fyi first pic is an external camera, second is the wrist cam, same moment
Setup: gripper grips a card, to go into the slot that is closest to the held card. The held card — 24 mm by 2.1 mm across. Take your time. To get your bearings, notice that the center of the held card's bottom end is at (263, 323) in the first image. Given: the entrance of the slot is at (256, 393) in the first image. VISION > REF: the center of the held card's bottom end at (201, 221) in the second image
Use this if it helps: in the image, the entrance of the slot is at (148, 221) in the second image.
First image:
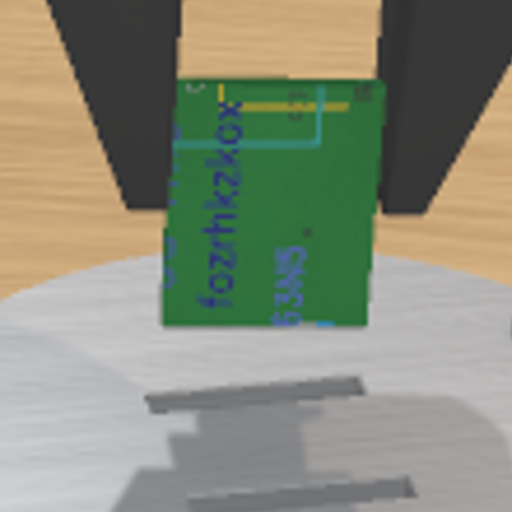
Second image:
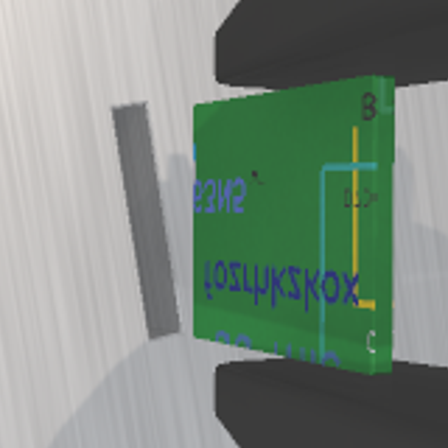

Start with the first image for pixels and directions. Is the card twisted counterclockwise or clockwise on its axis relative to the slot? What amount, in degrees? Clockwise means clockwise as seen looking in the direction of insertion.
clockwise, 9.9°
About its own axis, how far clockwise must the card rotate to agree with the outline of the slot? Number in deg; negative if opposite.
-9.9
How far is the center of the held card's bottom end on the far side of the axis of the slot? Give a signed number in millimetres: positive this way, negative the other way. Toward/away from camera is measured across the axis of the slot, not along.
-1.1
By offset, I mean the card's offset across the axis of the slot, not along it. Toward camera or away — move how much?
1.1 mm away from the camera.
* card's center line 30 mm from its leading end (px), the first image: (277, 97)
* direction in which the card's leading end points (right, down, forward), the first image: [-0.03, 0.87, 0.49]
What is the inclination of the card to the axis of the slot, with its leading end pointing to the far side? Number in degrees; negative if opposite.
-0.2
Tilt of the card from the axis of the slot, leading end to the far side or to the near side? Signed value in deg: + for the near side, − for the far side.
0.2
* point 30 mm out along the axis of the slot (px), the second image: (291, 221)
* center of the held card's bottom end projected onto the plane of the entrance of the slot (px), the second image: (157, 221)
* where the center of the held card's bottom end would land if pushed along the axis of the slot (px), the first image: (257, 398)
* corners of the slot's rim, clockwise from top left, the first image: (145, 393), (356, 375), (366, 393), (153, 412)
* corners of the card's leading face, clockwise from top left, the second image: (192, 104), (210, 105), (209, 336), (191, 337)
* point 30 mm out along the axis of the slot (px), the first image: (273, 174)
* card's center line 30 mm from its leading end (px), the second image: (370, 224)
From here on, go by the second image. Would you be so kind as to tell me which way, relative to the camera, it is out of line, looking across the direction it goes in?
Away from the camera
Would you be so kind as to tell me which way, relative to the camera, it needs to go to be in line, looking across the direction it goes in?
Toward the camera
